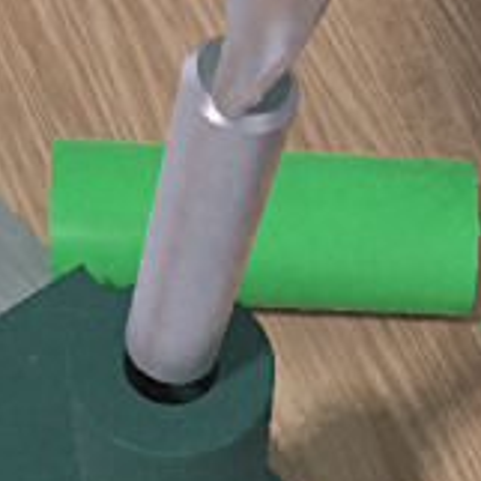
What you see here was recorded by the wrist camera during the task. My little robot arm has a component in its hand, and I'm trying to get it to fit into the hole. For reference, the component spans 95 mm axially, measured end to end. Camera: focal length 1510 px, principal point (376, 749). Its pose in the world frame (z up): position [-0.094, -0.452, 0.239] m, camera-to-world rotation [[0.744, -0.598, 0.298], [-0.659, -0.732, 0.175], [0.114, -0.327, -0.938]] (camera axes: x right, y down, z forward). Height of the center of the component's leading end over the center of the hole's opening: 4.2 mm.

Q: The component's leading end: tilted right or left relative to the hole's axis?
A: left

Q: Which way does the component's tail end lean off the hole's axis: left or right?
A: right
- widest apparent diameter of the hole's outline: 97 px
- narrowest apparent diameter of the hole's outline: 82 px

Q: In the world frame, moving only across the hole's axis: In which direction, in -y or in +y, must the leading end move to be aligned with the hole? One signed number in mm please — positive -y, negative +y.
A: 0

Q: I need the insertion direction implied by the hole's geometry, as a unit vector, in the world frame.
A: [0.00, 0.00, -1.00]
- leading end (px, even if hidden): (170, 347)

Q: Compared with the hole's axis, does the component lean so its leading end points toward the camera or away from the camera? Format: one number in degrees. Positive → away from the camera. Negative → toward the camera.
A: 1

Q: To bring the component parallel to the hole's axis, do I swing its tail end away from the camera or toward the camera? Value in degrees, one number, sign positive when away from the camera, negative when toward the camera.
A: 1

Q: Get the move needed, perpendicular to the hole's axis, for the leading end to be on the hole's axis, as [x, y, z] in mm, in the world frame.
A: [0.5, 0.5, 0.0]
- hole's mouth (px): (171, 363)
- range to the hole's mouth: 18.0 cm
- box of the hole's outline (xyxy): [123, 322, 219, 405]
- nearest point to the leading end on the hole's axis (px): (171, 342)
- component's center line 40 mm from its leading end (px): (237, 98)
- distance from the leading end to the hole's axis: 1 mm
